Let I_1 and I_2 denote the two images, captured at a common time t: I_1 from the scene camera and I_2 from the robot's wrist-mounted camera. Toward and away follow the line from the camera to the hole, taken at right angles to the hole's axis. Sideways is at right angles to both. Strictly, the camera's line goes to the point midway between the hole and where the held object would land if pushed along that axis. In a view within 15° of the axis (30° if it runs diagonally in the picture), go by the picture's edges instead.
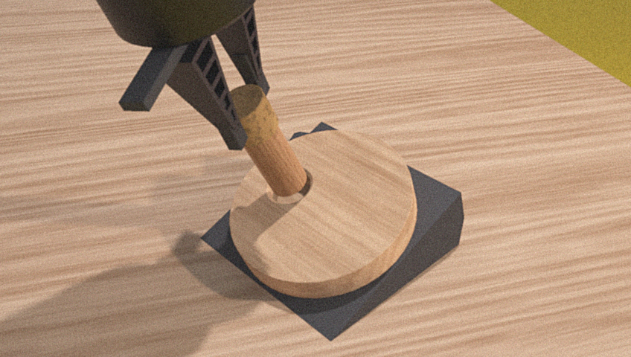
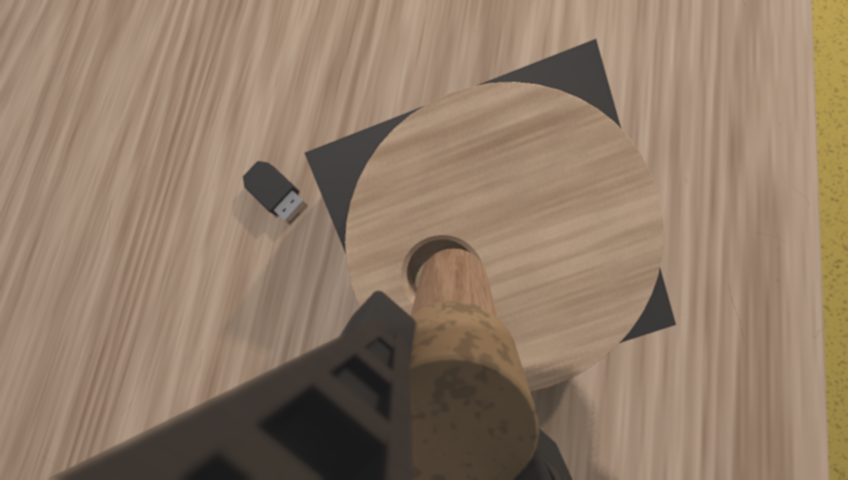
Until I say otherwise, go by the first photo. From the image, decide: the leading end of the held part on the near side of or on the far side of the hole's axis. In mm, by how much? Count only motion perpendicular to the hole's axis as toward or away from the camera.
near side, 4.0 mm

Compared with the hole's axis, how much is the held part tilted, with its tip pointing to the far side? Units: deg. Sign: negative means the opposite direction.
-2

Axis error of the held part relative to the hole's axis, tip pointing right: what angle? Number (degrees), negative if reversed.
+5

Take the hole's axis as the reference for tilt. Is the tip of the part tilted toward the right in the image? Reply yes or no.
yes
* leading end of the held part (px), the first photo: (288, 181)
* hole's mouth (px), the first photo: (289, 185)
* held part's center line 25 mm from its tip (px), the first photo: (273, 156)
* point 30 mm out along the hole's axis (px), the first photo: (275, 155)
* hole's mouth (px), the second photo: (442, 275)
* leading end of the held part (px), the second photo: (453, 280)
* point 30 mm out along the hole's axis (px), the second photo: (443, 302)
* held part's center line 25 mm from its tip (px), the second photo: (453, 310)
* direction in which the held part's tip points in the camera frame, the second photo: [0.07, -0.24, 0.97]
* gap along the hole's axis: 7.4 mm
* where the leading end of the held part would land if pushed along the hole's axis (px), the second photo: (452, 275)
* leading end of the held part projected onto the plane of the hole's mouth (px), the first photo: (292, 188)
